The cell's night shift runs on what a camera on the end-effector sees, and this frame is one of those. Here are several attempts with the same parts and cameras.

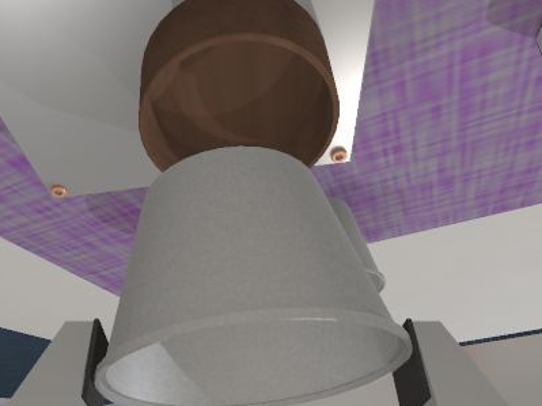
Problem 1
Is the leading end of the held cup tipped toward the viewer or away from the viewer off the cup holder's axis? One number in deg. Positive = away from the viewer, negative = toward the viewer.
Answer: -4
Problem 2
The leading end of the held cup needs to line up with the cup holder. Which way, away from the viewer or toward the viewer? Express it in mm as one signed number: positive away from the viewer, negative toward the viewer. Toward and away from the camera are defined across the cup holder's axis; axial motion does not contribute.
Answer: -7
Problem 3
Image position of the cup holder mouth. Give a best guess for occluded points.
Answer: (238, 130)
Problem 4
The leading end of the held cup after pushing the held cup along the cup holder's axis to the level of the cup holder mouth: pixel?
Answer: (226, 149)
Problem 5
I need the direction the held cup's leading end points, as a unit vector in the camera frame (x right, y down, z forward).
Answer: [-0.09, -0.90, 0.43]

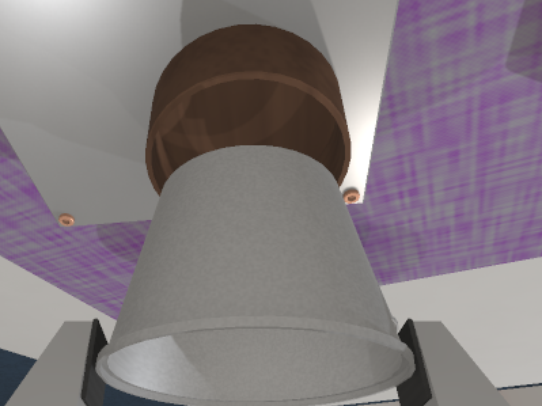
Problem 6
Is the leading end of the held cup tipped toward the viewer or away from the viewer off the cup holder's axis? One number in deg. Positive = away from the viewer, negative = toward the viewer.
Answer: -10
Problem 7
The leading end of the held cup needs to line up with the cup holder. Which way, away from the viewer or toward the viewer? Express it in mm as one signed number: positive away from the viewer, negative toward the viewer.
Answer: -4
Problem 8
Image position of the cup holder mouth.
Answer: (247, 168)
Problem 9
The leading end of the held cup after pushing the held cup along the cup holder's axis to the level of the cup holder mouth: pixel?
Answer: (248, 177)
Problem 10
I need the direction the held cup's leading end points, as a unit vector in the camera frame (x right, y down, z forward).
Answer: [0.01, -0.92, 0.40]

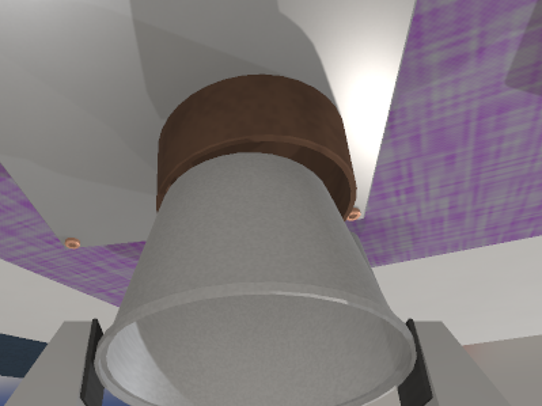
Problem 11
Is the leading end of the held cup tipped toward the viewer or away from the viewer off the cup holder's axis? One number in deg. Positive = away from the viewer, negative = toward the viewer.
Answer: 6
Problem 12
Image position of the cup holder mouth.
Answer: (255, 210)
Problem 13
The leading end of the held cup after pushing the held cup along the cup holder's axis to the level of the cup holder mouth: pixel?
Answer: (244, 211)
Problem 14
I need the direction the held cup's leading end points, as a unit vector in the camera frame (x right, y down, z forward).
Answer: [0.00, -0.84, 0.54]

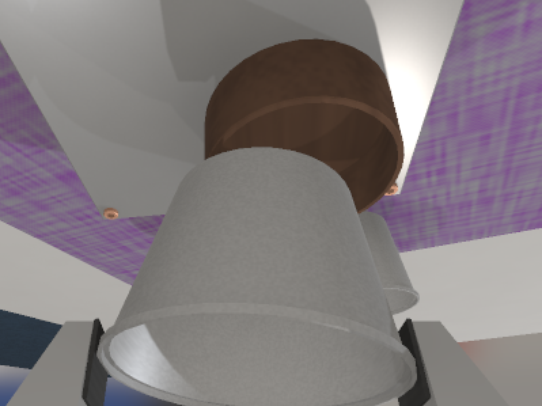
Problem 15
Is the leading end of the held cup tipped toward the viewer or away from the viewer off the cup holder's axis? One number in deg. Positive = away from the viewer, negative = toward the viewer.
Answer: 1
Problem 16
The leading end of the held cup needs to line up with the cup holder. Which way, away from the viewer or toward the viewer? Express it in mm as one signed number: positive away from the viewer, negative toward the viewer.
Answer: 4
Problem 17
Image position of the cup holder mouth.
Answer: (301, 177)
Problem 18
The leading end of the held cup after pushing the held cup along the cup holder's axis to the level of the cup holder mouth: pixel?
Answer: (259, 174)
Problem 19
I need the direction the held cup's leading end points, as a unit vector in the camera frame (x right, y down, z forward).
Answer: [0.09, -0.89, 0.45]

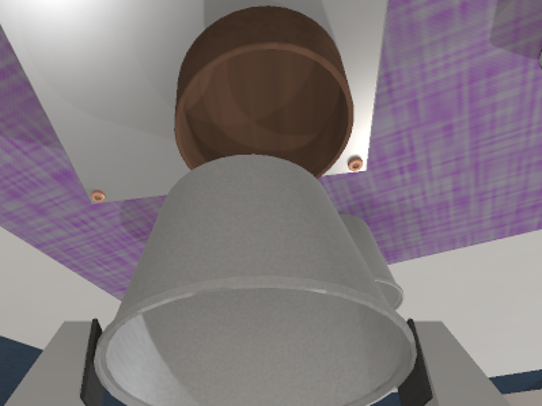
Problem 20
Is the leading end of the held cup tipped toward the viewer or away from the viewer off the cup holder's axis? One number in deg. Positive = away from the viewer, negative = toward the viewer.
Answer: 0
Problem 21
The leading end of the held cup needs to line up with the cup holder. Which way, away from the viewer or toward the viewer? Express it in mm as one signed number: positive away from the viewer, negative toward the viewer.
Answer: -4
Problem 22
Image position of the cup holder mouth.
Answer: (263, 132)
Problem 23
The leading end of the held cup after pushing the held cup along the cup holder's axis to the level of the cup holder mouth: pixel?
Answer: (241, 145)
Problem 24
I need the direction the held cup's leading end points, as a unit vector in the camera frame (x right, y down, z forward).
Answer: [0.00, -0.82, 0.57]
